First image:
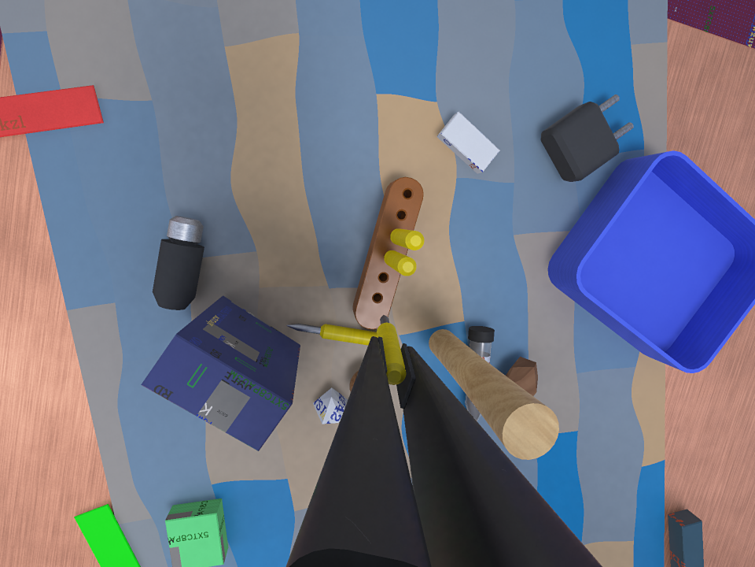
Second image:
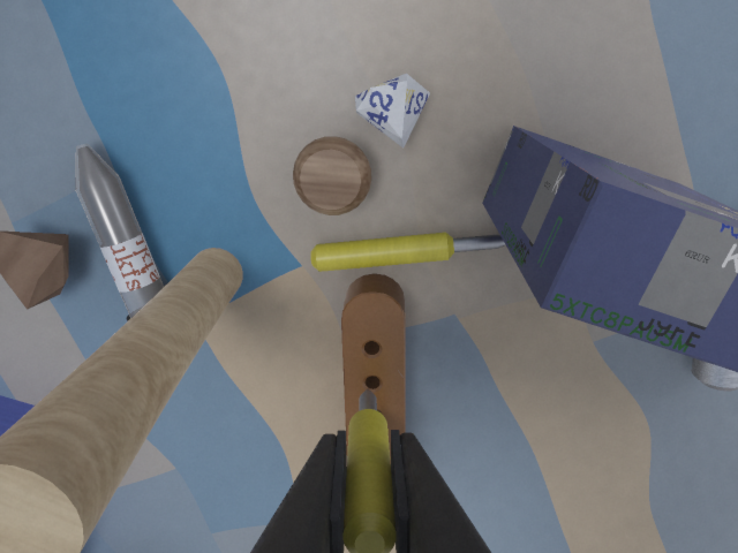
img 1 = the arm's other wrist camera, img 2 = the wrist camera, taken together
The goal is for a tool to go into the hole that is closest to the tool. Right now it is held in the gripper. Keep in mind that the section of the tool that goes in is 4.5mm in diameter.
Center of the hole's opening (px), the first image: (377, 297)
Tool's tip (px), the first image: (383, 315)
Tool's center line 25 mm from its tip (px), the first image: (386, 333)
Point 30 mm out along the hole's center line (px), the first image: (385, 308)
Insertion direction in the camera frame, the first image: [-0.14, -0.15, 0.98]
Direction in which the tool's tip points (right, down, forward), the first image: [-0.05, -0.27, 0.96]
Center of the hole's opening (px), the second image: (371, 349)
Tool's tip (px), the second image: (367, 389)
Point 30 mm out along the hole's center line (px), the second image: (367, 399)
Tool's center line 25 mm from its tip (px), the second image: (368, 432)
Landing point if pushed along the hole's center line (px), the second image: (372, 339)
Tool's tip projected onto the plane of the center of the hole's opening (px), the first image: (375, 303)
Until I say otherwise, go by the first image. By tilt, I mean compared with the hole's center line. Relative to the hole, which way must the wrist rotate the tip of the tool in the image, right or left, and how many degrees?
Left, 5 degrees
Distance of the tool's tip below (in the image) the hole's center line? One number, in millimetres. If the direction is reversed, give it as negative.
+3.2
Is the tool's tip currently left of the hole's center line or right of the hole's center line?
Left
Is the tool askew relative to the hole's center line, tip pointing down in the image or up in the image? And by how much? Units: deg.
7° up
